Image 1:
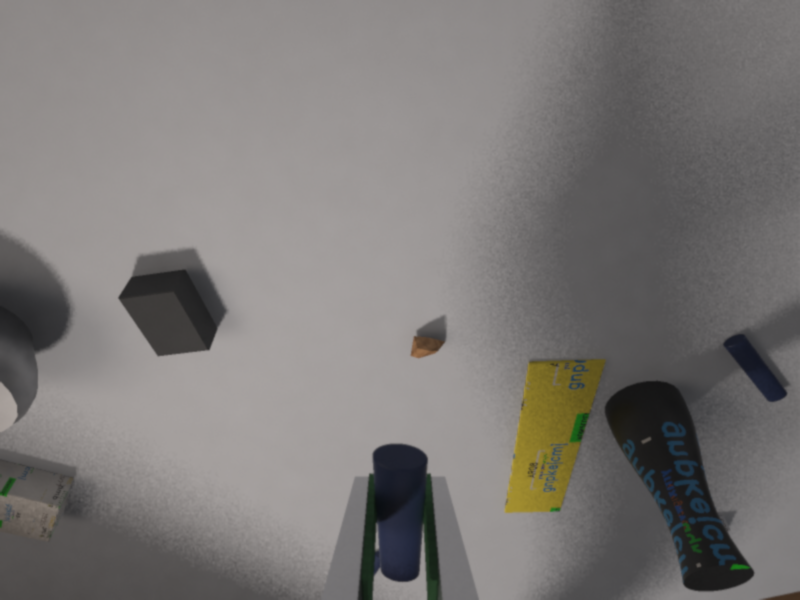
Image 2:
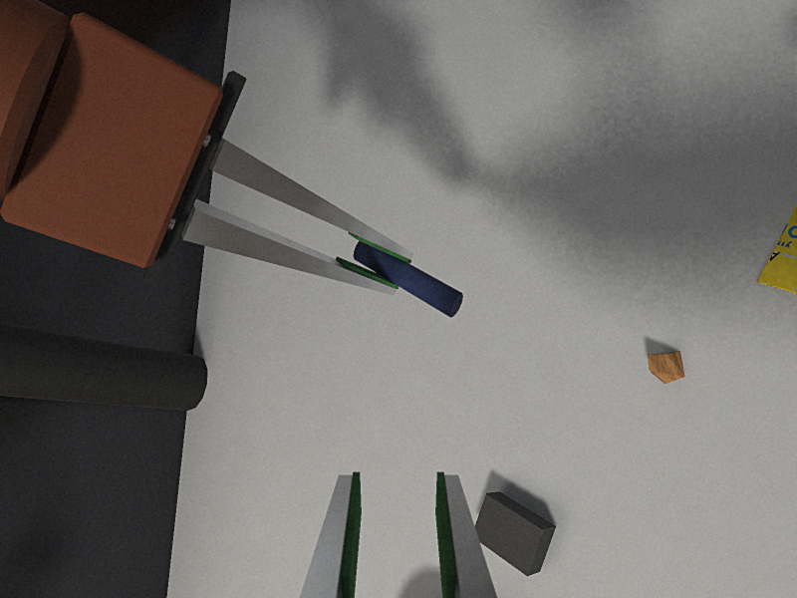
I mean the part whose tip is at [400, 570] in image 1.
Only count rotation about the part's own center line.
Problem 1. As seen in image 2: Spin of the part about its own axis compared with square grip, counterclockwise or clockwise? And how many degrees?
7 deg counterclockwise
